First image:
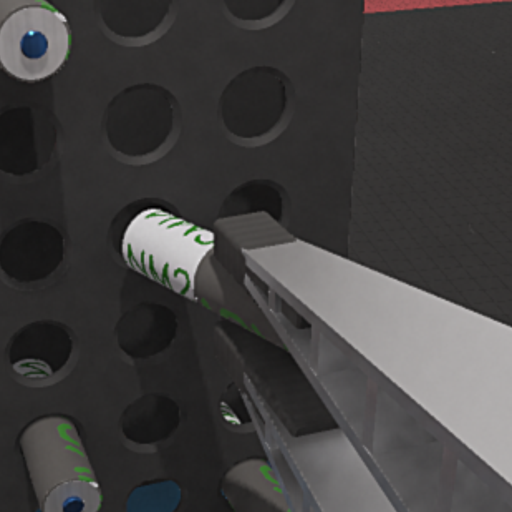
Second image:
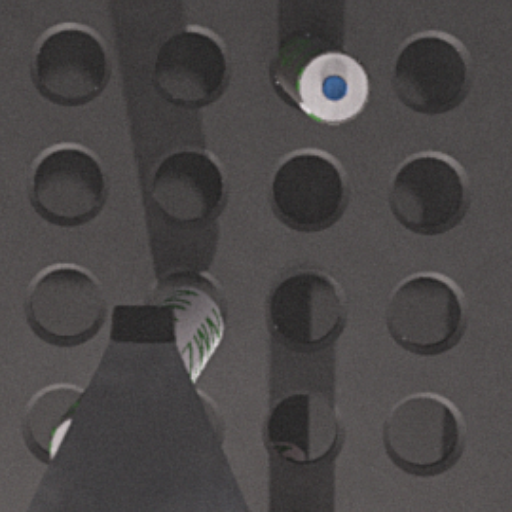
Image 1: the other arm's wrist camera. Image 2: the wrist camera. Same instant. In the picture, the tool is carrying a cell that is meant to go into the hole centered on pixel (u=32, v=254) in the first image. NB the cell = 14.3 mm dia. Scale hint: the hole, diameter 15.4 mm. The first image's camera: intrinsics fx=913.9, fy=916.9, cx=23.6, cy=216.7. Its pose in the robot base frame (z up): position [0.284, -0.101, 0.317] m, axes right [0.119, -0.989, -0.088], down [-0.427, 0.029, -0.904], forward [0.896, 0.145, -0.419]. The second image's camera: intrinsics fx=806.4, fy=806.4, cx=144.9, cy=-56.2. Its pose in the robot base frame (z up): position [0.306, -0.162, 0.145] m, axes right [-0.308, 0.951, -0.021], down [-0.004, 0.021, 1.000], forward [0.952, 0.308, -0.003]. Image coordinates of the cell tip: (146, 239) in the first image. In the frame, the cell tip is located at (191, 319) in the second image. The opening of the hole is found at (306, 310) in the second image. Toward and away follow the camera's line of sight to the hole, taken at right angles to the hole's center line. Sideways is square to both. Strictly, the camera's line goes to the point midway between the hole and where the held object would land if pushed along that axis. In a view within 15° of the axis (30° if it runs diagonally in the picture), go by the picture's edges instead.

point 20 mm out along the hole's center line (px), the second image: (326, 357)
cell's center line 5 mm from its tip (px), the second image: (183, 330)
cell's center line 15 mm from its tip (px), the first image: (193, 262)
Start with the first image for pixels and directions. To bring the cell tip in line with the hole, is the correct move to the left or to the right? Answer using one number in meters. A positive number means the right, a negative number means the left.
-0.0233
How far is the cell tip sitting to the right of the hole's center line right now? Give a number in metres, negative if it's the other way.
+0.0233
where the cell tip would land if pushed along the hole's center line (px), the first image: (141, 232)
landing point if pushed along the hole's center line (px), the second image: (190, 311)
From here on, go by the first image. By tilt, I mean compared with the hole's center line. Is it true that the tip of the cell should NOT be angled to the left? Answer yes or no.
yes
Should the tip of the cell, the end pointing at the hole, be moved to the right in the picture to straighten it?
Yes
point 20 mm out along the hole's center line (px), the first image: (53, 297)
